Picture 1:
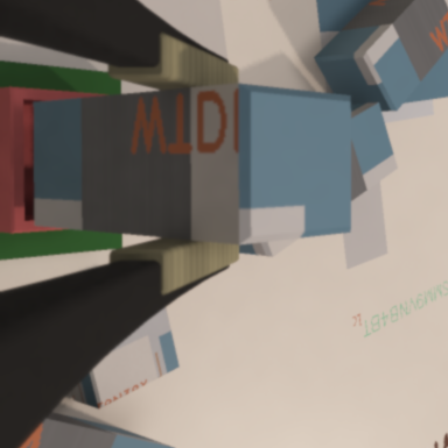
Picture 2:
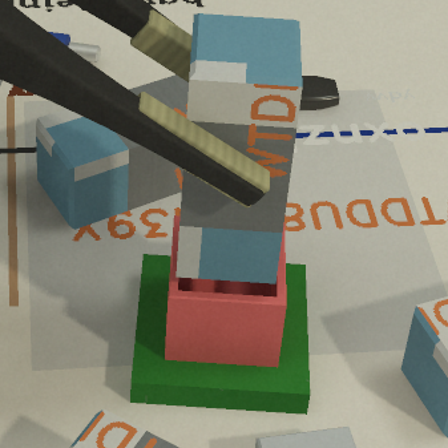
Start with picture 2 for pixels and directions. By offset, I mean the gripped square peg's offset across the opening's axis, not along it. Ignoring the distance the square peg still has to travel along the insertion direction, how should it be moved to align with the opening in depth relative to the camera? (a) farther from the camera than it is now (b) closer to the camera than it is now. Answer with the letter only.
a

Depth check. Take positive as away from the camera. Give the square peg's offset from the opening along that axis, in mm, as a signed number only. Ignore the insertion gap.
-0.8

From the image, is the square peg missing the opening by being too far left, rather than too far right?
Yes

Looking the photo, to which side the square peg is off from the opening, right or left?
Left
